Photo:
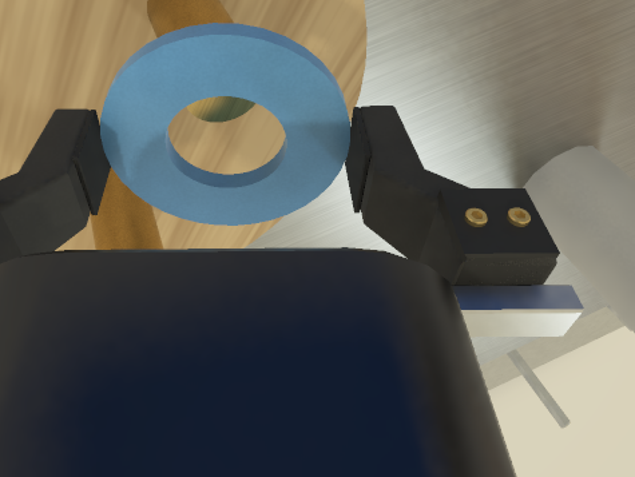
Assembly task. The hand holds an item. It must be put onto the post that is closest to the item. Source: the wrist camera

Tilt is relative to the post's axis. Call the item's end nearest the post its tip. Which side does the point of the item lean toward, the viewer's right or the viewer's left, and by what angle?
The viewer's right, 18°
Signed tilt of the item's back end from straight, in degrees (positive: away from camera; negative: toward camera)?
-7°
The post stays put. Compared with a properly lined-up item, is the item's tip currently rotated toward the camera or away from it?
The tip is rotated 7° away from the camera.
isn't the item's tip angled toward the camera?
no
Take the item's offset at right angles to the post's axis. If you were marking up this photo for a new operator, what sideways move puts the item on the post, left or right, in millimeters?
Right, 5.1 mm
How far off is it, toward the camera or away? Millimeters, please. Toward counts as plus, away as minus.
-4.6 mm
